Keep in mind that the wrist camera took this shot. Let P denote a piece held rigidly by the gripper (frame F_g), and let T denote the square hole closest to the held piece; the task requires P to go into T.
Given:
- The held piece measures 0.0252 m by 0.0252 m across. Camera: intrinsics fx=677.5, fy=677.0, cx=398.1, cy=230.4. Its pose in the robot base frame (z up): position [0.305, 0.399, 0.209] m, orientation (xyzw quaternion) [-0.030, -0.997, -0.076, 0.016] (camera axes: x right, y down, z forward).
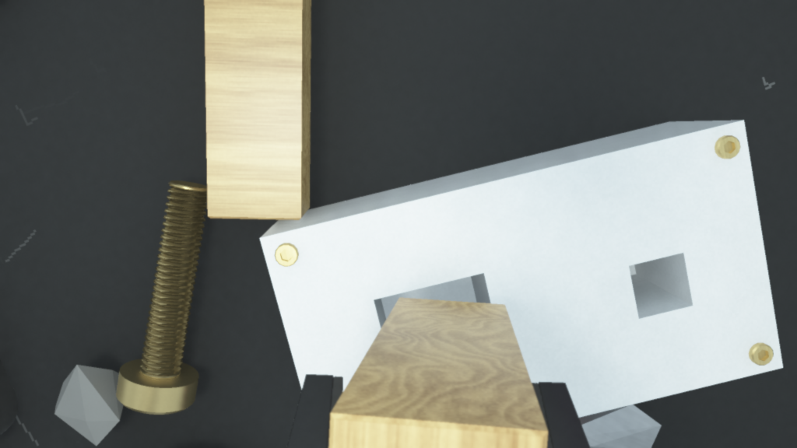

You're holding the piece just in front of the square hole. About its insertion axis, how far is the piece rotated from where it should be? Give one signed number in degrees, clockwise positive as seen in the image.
+16°

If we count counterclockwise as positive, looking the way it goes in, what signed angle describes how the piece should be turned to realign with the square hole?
16°

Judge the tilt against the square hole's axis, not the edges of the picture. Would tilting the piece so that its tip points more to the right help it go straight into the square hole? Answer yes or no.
no

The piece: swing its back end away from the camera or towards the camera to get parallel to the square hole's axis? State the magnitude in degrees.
Away, 7 degrees

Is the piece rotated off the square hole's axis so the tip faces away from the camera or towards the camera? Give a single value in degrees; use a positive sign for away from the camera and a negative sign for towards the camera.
7

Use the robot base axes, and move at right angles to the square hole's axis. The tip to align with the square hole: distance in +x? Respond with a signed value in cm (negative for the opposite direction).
0.08

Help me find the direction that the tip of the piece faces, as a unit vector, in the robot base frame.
[-0.13, 0.09, -0.99]

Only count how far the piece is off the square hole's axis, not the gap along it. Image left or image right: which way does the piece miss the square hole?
Image right

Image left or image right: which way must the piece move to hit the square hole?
Image left

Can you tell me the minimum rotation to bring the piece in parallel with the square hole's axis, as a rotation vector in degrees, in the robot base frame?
[-5, -7, 0]
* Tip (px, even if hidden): (449, 352)
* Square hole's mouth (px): (441, 339)
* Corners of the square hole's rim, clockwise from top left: (373, 299), (483, 272), (507, 378), (400, 404)
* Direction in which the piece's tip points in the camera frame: [0.10, -0.06, 0.99]
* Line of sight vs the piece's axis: 14 degrees
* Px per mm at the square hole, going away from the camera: 3.8
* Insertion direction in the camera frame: [-0.04, -0.15, 0.99]
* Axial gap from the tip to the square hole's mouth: 1.01 cm
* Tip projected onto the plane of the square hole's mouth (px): (444, 339)
